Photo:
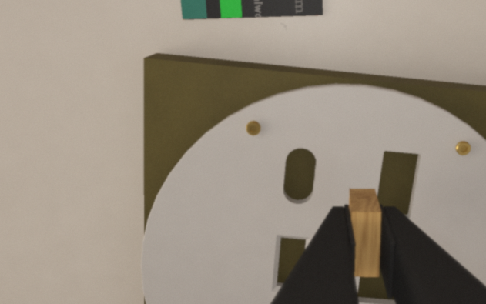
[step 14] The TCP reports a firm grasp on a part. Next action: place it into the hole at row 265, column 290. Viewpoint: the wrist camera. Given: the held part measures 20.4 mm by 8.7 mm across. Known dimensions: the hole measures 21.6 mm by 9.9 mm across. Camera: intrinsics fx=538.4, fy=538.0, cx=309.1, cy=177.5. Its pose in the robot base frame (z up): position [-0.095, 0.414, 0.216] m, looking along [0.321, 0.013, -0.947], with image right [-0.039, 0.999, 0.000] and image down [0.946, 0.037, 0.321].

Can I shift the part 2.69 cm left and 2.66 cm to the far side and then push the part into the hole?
Not yet. Swing the part's back end 2 degrees right and 5 degrees to the far side, pivoting on its leading end. Turn it 6 degrees clockwise, as seen from its back end. Then make that move, and guide it straight in.

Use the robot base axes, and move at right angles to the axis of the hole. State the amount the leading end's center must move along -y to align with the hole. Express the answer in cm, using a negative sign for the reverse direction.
2.41

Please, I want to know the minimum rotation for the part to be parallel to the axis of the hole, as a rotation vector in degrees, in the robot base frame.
[-3, 5, 0]

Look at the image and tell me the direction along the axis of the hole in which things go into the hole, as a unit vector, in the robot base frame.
[0.00, 0.00, -1.00]

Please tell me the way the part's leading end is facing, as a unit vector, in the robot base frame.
[0.08, 0.05, -1.00]
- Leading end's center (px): (361, 216)
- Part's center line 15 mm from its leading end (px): (363, 231)
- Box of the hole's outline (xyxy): [276, 239, 306, 290]
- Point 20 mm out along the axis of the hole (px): (289, 291)
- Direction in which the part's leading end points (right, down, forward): [0.05, -0.24, 0.97]
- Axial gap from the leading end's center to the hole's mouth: 1.79 cm
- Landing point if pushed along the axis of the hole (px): (357, 198)
